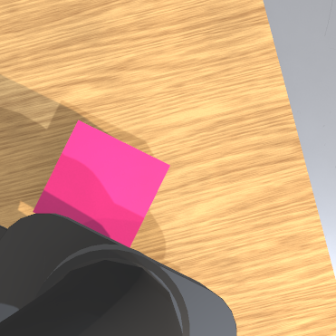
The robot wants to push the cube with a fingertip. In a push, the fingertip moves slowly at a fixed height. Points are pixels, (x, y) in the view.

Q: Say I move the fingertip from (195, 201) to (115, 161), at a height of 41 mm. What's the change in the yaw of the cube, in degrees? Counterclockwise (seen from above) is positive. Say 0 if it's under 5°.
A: 31
